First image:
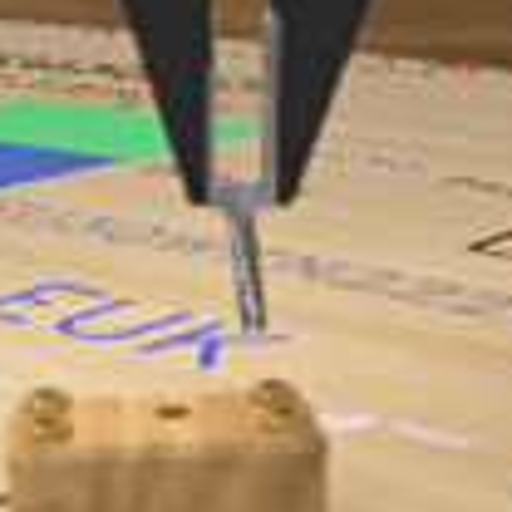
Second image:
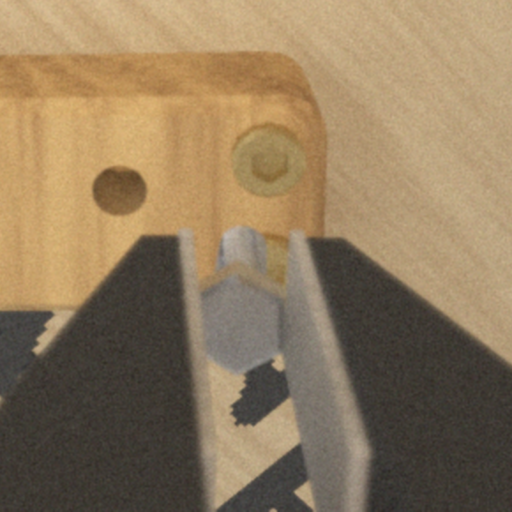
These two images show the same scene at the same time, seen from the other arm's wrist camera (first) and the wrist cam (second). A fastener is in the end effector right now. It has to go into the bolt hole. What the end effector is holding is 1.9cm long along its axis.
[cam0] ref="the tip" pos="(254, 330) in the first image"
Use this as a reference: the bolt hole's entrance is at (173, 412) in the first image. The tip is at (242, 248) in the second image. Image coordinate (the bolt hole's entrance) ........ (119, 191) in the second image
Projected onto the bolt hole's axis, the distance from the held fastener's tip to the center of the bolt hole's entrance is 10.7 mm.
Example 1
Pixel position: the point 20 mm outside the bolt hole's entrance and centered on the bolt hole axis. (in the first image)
(171, 261)

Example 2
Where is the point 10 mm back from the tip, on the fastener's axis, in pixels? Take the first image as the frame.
(245, 253)

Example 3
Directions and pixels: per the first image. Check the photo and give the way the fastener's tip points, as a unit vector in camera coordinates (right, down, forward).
[0.13, 0.97, 0.18]

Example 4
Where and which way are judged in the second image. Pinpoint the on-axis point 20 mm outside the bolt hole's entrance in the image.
(112, 295)

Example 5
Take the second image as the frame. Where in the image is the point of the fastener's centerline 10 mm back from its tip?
(239, 285)

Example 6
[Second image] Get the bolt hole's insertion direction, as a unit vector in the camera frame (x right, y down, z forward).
[0.04, -0.31, 0.95]

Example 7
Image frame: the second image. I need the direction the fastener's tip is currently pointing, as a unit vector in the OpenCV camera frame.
[0.13, -0.14, 0.98]

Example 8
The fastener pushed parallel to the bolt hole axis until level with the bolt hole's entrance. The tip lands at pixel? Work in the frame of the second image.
(234, 196)

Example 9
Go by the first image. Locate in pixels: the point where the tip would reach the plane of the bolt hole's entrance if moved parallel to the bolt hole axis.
(254, 410)

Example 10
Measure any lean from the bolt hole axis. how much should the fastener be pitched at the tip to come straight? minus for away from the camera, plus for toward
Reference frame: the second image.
+10°

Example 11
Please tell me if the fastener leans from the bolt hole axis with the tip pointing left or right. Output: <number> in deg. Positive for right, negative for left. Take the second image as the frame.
+5

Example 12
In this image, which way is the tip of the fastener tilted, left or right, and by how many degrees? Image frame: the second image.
Right, 5 degrees

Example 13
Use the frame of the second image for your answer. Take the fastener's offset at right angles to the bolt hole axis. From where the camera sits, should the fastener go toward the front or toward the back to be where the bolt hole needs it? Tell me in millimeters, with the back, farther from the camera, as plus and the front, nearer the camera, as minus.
-1 mm

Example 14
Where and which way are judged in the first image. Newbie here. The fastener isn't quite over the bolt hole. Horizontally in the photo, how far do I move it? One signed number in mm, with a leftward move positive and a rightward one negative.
+10 mm

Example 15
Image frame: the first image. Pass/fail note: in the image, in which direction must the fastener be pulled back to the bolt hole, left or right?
Left

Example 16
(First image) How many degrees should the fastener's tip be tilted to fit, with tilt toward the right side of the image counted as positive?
-6°

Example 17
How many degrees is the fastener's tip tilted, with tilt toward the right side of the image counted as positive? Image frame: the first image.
6°

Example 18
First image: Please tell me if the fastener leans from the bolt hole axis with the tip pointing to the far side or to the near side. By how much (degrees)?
9° to the near side
